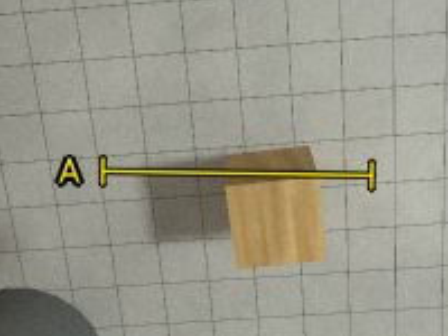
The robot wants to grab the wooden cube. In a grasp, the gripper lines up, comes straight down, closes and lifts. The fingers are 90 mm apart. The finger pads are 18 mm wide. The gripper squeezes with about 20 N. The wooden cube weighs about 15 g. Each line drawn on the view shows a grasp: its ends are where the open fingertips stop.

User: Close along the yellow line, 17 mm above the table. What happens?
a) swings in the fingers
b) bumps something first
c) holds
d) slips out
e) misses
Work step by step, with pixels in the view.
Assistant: Open fingertips: (102, 171) and (371, 175)
Way in: clear.
The fingers overlap it by 13 mm from their tips.
Width at the pads: 30 mm
Once gripped, the pads press on it about 5° from head-on.
Weight: about 15 g
Center of mass: (274, 204), 11 mm horizontally from the middle of where it's gripped
The pads can hold that.
Answer: c
